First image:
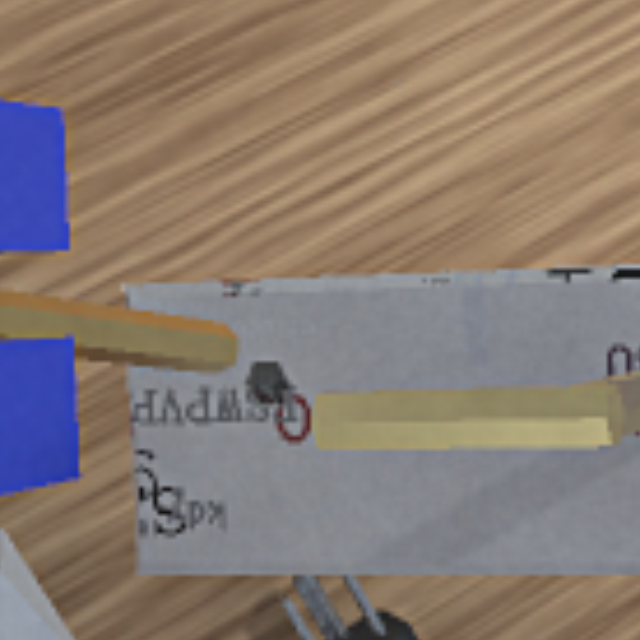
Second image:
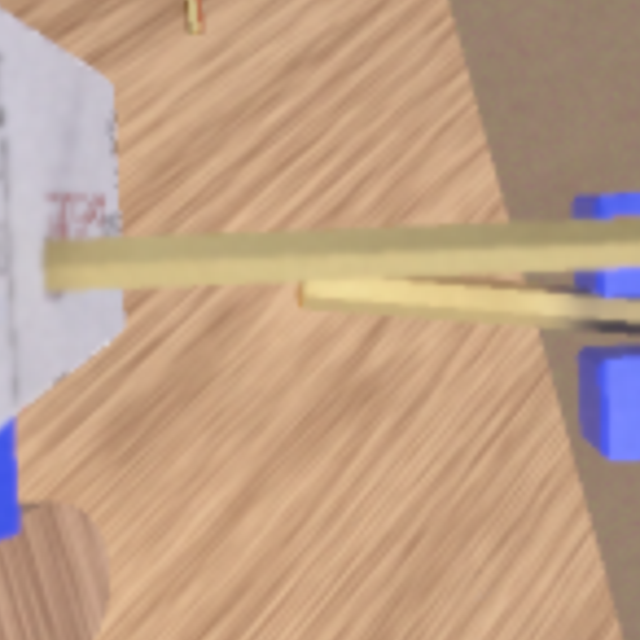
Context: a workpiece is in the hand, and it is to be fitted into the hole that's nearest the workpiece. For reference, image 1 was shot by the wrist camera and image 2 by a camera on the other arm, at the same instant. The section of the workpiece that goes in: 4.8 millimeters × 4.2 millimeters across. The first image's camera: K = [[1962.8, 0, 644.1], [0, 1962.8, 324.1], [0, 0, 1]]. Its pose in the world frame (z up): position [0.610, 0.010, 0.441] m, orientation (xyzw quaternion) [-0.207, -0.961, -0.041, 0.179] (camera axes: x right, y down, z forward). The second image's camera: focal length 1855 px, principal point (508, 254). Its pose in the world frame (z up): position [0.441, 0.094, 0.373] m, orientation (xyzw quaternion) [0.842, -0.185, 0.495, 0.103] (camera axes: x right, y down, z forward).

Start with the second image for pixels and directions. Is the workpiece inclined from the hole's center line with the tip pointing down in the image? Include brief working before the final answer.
Tip at (299, 286)
30 mm back along its center line: (570, 308)
If it were straight, that would be at (581, 274)
The difference has a component of 33.6 px down in the image
At about 9.22 px/mm, that's 33.6 / 9.22 = 3.6 mm
Its tail end leans asin(3.6 / 30) = 7° that way, so its tip points up in the image
=> No

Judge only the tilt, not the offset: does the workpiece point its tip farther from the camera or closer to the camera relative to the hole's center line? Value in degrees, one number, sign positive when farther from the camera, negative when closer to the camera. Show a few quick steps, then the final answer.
If it were straight, the workpiece would be seen about 90° from end-on
It's seen about 99° from end-on
Its tail end leans 99 - 90 = 9° farther from the camera, so its tip points closer to the camera
=> -9

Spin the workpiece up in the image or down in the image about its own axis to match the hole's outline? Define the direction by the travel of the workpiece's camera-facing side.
Up

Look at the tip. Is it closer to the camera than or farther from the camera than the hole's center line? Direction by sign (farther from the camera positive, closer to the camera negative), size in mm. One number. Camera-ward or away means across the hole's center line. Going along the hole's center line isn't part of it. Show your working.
The second image: tip at (299, 286), hole at (107, 249)
The first image: tip at (221, 348), hole at (266, 384)
Let g be the gap along the axis, d the offset away from the second image's camera, and s the offset downward in the second image
s ≈ 4.7 mm
In the second image it looks 19.6 mm out along the axis: 0.99 g + 0.1 d = 19.6
In the first image it looks 3.6 mm out along the axis: 0.43 g + 0.89 d - 0.13 s = 3.6
Solving: g = 20.3 mm, d = -5.1 mm
=> -5.1
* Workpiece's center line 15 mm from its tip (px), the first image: (117, 335)
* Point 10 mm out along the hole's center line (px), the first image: (222, 391)
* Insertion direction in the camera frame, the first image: [0.25, -0.04, 0.97]
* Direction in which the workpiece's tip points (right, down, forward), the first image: [0.39, 0.09, 0.92]
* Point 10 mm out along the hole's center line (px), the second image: (202, 246)
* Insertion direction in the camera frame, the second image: [-0.99, 0.04, -0.11]
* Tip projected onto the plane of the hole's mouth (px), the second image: (104, 294)
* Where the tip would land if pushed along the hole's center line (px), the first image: (311, 339)

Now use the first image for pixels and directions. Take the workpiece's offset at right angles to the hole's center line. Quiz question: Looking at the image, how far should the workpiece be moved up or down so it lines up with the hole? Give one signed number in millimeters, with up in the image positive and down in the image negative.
-4.0 mm

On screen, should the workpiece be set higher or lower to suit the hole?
lower
